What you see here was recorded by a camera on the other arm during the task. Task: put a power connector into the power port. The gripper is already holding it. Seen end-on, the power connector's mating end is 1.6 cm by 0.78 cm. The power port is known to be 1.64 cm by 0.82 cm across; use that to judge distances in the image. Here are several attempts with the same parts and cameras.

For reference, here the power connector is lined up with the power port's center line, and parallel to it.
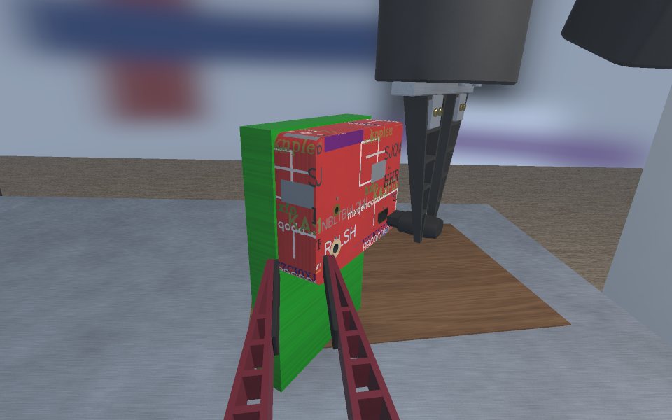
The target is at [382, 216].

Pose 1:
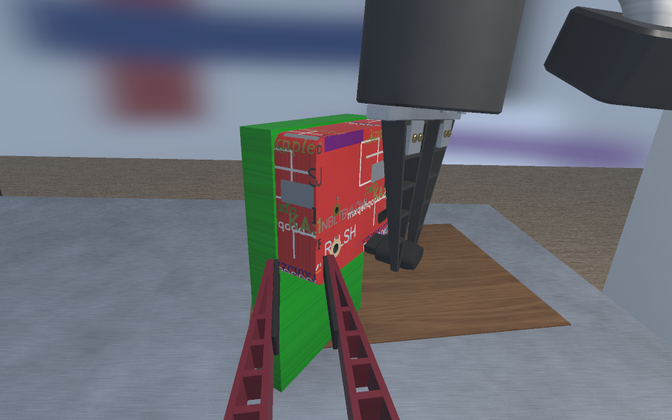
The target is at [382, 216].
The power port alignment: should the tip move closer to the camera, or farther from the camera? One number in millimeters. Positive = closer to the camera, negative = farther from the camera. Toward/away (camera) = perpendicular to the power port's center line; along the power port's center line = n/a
-14.1
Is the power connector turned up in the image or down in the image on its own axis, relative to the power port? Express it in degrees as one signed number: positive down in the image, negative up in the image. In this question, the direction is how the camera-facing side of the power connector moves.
14
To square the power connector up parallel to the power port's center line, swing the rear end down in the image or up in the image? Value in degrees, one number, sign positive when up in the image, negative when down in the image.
2
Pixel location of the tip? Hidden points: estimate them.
[369, 243]
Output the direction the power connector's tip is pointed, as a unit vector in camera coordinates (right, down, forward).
[-0.84, -0.23, 0.50]

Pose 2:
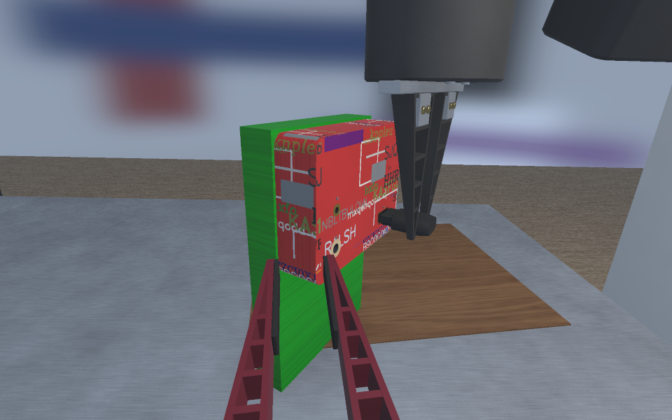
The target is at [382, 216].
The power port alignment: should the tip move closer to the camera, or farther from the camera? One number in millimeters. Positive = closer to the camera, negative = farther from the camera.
0.1
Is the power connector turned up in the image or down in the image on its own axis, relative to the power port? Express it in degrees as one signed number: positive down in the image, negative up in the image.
4
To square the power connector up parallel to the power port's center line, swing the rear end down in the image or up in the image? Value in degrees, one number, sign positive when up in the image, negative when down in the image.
-1
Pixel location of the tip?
[384, 216]
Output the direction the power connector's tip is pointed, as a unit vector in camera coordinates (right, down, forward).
[-0.85, -0.18, 0.50]

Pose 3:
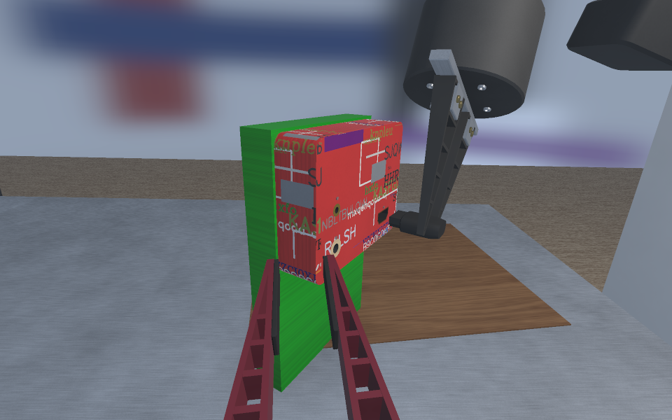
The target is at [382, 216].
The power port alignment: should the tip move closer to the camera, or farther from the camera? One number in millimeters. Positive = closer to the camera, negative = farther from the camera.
-0.1
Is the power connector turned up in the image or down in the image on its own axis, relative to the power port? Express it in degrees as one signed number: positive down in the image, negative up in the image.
0
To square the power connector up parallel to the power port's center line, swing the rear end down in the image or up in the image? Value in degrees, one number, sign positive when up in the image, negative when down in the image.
0
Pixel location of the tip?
[393, 218]
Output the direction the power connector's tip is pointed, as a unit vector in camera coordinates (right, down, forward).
[-0.85, -0.21, 0.49]

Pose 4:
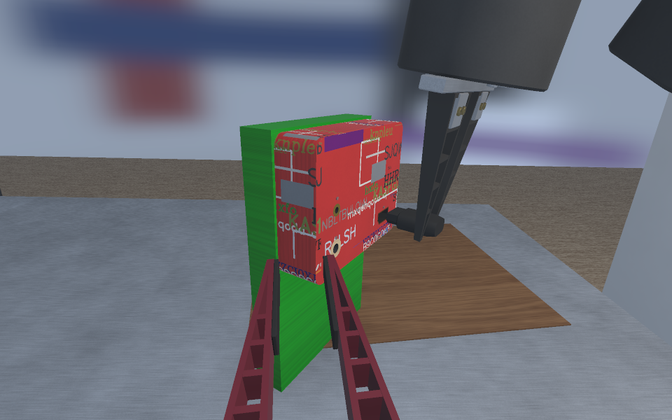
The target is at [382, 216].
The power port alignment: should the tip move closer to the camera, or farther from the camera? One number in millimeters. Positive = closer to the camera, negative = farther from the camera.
-4.3
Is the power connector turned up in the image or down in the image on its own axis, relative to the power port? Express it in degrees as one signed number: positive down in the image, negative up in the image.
0
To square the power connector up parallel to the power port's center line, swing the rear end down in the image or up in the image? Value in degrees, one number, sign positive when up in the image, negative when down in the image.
1
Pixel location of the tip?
[391, 215]
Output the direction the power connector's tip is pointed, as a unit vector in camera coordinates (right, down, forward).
[-0.81, -0.22, 0.54]

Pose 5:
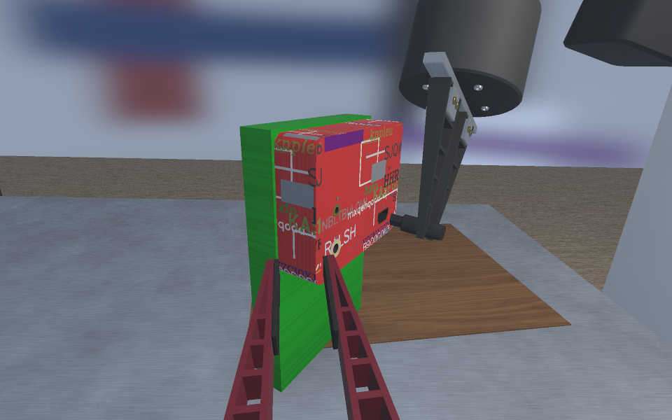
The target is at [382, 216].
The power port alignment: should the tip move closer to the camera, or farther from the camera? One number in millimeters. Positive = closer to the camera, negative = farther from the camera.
-2.5
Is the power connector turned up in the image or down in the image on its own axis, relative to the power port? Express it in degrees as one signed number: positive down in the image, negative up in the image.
-24
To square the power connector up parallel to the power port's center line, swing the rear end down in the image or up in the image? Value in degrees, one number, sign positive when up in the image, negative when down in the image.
2
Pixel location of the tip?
[393, 219]
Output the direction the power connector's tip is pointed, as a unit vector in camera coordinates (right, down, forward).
[-0.86, -0.24, 0.45]

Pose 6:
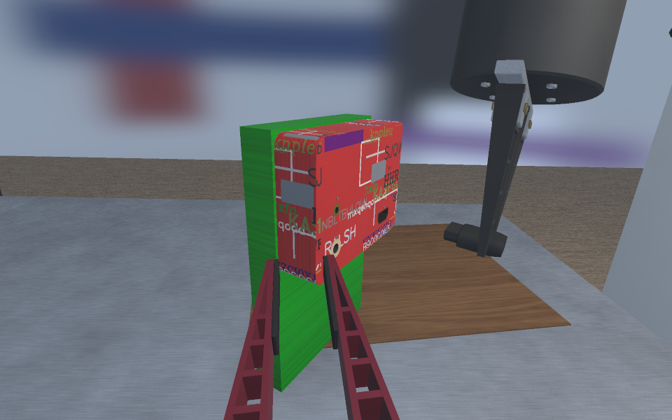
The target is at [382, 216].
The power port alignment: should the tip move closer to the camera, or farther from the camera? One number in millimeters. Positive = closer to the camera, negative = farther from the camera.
0.2
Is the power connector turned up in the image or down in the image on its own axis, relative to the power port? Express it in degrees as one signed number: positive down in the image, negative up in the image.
2
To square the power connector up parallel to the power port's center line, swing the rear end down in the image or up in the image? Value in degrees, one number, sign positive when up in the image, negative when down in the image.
2
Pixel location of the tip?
[447, 230]
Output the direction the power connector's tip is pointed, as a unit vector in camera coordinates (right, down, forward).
[-0.84, -0.25, 0.48]

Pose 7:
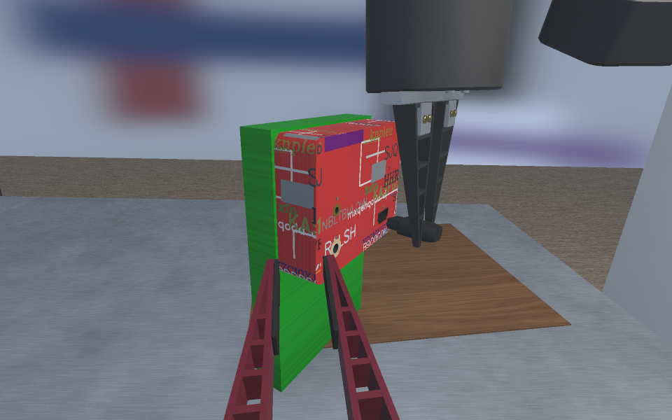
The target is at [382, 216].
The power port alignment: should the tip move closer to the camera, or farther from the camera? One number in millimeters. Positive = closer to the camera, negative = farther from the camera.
5.0
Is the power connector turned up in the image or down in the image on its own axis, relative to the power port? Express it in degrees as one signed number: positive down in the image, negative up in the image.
-10
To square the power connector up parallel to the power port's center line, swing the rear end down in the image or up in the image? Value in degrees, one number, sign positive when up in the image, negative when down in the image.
1
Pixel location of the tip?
[391, 221]
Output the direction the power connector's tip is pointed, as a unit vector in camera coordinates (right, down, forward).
[-0.82, -0.22, 0.53]
